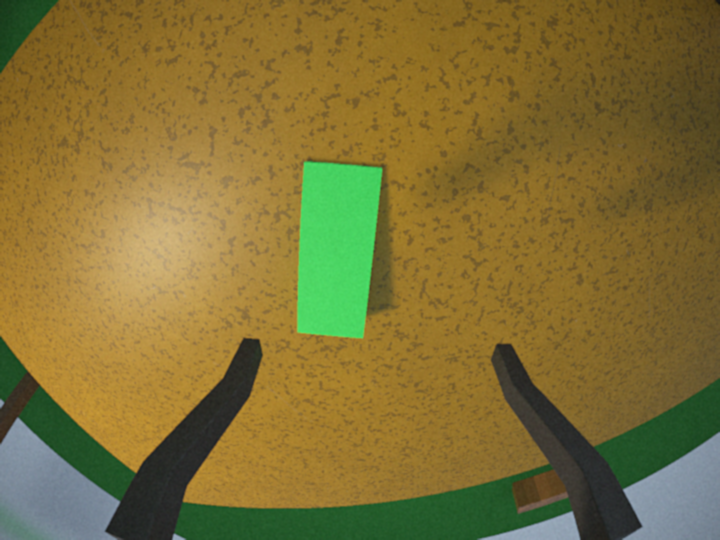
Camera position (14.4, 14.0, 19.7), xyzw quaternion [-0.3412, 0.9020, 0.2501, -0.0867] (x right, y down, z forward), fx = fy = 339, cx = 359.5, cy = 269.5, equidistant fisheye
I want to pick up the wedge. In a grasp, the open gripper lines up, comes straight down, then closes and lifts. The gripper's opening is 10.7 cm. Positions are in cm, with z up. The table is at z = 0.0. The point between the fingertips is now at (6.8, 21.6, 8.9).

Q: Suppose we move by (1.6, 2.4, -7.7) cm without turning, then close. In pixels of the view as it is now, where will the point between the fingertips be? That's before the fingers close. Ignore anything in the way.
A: (331, 276)

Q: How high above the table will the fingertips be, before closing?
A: 1.2 cm

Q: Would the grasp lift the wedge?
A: Yes

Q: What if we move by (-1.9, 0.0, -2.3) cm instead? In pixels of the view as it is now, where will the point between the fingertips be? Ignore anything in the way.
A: (405, 338)

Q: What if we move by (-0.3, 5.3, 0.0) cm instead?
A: (314, 407)

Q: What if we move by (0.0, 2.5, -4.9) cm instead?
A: (348, 317)

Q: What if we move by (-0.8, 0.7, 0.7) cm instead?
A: (383, 379)
